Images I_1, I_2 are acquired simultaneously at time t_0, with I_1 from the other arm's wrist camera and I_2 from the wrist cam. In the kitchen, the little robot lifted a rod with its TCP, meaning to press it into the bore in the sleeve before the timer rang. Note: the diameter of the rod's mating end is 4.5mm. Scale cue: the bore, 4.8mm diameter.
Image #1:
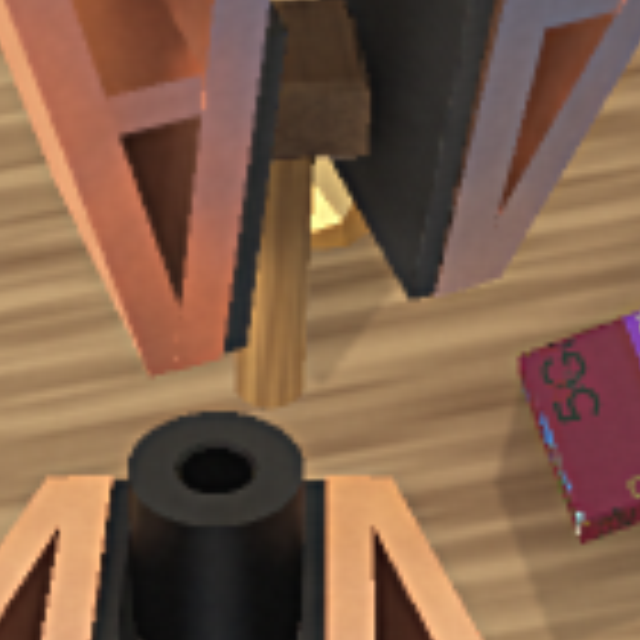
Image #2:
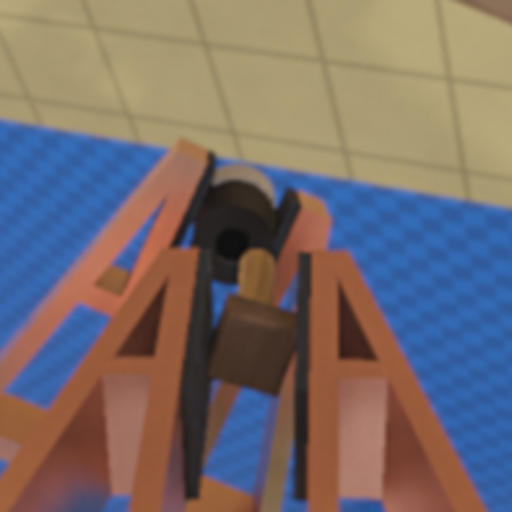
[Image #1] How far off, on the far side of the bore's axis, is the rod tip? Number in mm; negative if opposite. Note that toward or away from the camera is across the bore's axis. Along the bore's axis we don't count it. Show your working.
Image #1: tip at [269, 389], bore at [216, 467]
Image #2: tip at [257, 263], bore at [232, 246]
Let g be the gap along the axis, d the offset away from image #1's camera, and s the offset to the right in image #1
s ≈ 3.5 mm
In image #1 it looks 5.0 mm out along the axis: 0.76 g + 0.65 d - 0.01 s = 5.0
In image #2 it looks 2.0 mm out along the axis: 0.32 g - 0.91 d + 0.27 s = 2.0
Solving: g = 5.9 mm, d = 0.9 mm
=> 0.9
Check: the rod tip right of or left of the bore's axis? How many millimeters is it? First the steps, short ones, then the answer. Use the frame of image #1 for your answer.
Tip at [269, 389], bore at [216, 467]
Gap along the axis ≈ 5.9 mm
Pushed straight in, it lands at [268, 458]
Its miss has a component of 52.8 px right
Scale that way ≈ 15.03 px/mm
Offset = 52.8 / 15.03 = 3.5 mm
=> right, 3.5 mm
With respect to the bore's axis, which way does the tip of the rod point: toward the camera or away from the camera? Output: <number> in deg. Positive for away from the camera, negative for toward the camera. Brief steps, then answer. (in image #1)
If it were straight, the rod would be seen about 51° from end-on
It's seen about 47° from end-on
Its rear end leans 51 - 47 = 4° toward the camera, so its tip points away from the camera
=> 4
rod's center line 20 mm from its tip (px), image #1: [277, 145]
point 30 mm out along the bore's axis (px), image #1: [211, 82]
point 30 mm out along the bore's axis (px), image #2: [223, 324]
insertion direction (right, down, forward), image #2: [-0.03, -0.28, 0.96]
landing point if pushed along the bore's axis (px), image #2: [258, 249]
